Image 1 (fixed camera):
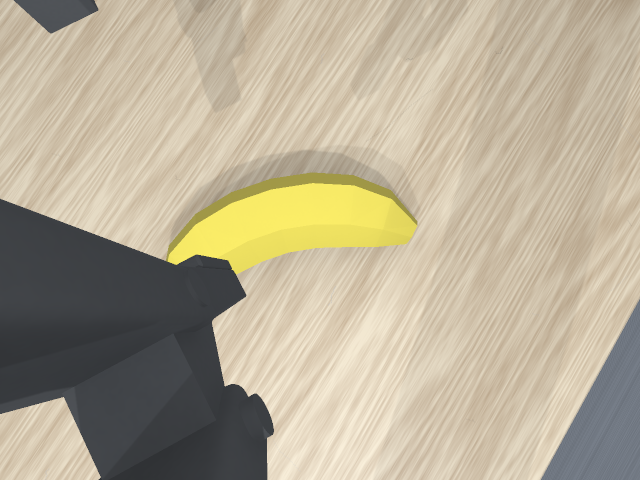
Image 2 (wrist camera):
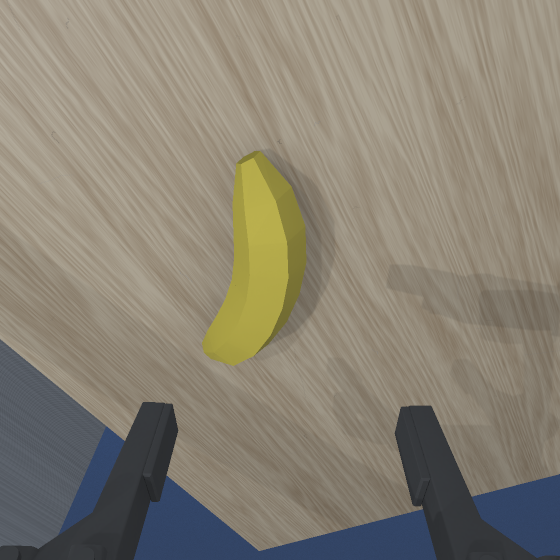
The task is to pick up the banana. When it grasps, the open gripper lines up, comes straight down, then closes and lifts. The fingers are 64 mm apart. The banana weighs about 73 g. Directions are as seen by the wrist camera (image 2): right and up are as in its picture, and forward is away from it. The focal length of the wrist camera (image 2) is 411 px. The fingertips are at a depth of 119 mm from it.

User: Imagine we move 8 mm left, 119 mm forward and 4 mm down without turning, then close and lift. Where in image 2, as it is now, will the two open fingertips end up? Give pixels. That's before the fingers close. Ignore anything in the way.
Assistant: (214, 354) and (325, 355)

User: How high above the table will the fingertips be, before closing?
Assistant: 13 mm

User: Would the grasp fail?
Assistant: Yes
